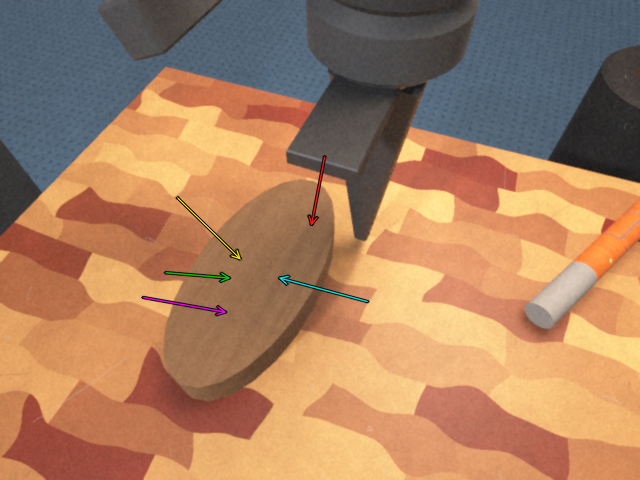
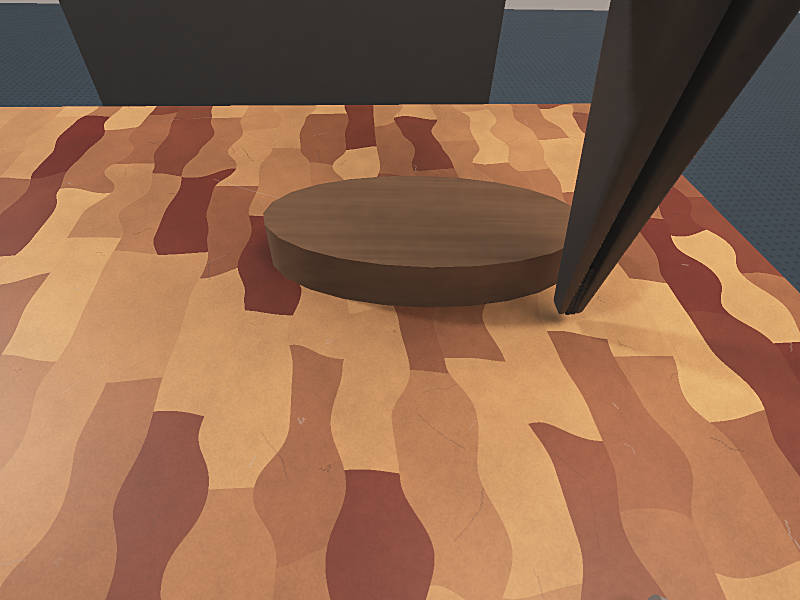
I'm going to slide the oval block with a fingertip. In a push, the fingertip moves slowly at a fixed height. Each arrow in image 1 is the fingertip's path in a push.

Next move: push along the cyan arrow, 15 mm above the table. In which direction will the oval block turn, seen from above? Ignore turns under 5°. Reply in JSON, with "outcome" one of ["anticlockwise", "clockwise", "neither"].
{"outcome": "neither"}
